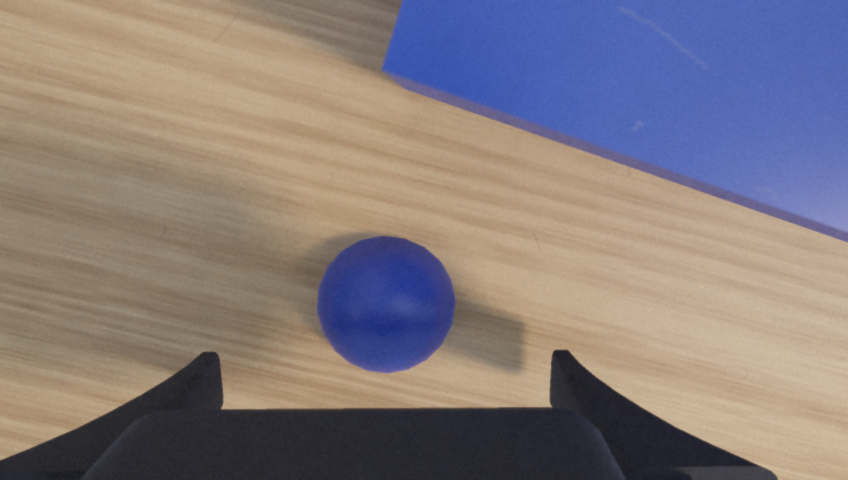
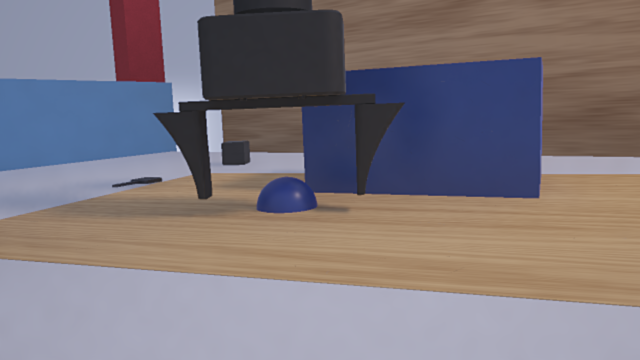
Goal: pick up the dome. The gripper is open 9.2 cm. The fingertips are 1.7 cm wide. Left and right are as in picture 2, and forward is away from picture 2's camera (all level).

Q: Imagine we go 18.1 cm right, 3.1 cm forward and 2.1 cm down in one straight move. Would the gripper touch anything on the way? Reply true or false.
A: true
